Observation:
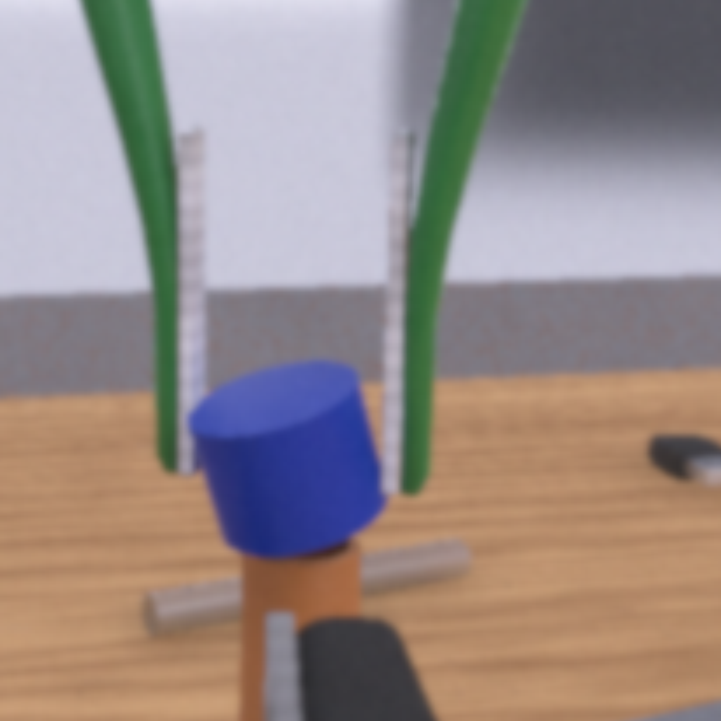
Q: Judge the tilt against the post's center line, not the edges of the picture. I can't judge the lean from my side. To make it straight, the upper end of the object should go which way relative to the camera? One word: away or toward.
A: away

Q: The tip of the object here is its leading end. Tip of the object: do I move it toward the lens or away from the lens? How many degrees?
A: Toward the lens, 7°

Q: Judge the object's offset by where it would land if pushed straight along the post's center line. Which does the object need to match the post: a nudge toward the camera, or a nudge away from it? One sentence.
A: It needs a nudge away from the camera.

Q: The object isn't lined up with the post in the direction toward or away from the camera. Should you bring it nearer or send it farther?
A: Farther

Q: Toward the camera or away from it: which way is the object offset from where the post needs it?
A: Toward

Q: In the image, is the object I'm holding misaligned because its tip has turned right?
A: Yes

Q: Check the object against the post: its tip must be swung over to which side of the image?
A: Left

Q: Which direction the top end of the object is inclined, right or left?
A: It is inclined to the left.
